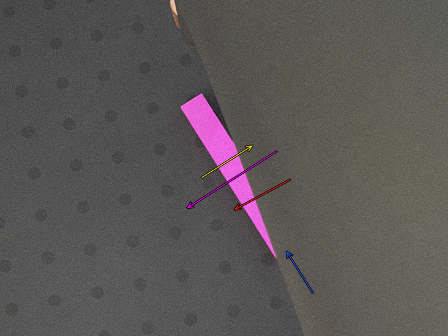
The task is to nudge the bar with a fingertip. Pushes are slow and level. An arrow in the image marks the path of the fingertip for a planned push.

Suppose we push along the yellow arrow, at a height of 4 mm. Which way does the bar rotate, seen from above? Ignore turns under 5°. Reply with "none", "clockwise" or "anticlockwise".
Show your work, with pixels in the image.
The push goes from (201, 177) to (251, 146).
In the image, it goes mostly right.
The center of mass is at (240, 179).
The push's line passes above the center of mass.
Pushing right, above the center of mass, turns it clockwise.
Answer: clockwise
